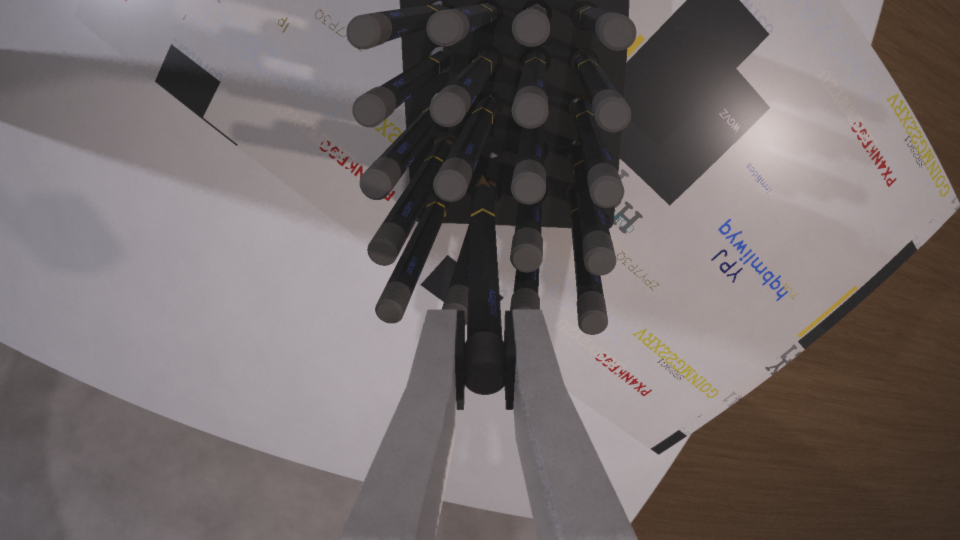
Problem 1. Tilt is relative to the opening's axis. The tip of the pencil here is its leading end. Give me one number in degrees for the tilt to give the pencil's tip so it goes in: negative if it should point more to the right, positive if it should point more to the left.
-6°

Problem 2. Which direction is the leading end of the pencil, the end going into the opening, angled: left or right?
left

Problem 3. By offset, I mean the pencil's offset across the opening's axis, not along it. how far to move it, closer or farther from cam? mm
closer, 2.9 mm

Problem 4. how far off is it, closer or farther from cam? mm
farther, 2.9 mm

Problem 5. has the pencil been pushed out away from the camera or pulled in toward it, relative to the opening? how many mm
pushed out away from the camera, 2.9 mm
